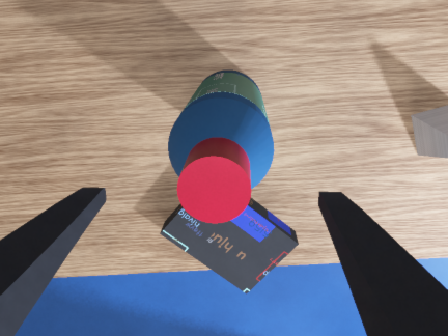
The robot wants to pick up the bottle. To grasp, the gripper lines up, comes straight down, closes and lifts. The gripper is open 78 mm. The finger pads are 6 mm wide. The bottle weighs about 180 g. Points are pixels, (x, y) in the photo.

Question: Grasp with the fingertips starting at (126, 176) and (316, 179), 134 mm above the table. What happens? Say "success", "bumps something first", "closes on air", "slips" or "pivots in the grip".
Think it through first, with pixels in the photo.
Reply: Way in: clear.
The fingers overlap it by 12 mm from their tips.
Width at the pads: 27 mm
Once gripped, the pads press on it head-on.
Weight: about 180 g
Center of mass: (224, 126), 1 mm horizontally from the middle of where it's gripped
The pads can hold that.
Answer: success
